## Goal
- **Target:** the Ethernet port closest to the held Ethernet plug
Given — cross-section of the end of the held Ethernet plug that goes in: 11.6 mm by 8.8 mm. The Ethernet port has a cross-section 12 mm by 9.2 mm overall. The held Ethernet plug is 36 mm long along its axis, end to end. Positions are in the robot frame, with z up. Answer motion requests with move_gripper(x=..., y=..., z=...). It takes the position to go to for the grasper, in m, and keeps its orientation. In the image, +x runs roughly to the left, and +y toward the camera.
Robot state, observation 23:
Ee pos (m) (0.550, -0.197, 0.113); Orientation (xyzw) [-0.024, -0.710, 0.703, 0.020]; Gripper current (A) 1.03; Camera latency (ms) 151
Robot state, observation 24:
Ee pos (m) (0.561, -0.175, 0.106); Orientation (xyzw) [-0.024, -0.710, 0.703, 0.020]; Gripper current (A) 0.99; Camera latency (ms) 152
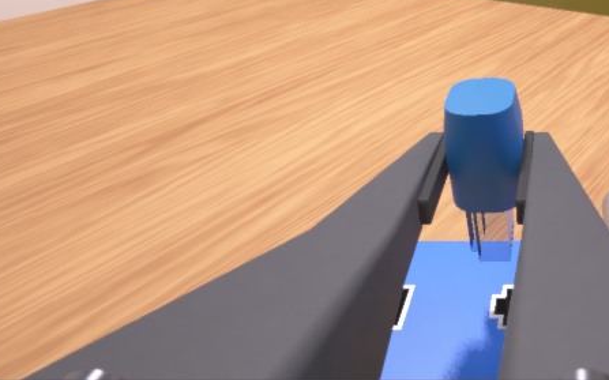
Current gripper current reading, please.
0.99 A
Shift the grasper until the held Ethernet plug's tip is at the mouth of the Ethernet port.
move_gripper(x=0.557, y=-0.170, z=0.092)
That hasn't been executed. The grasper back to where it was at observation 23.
move_gripper(x=0.550, y=-0.197, z=0.113)
